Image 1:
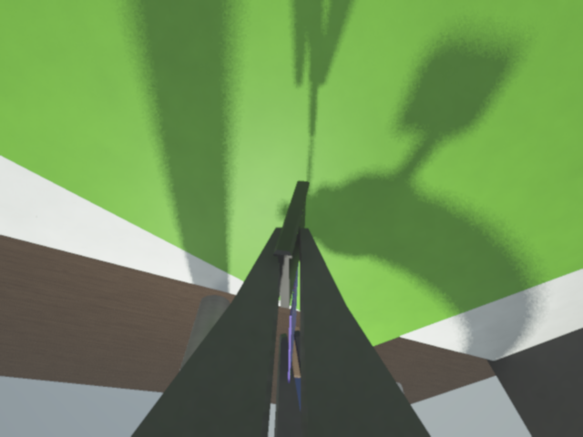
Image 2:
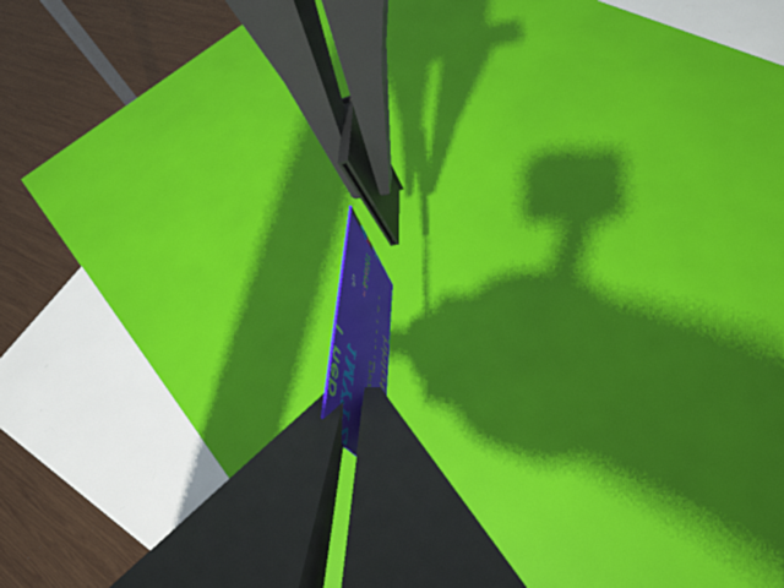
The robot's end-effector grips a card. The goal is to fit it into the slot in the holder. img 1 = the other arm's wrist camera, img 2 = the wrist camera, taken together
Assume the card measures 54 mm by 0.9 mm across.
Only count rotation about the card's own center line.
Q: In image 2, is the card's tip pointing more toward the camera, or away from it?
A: Away

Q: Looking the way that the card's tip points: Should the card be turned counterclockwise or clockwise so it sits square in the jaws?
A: Clockwise

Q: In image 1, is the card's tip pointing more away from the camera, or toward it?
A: Toward

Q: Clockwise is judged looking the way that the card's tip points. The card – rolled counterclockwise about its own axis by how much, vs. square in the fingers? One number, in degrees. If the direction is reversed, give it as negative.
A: 19
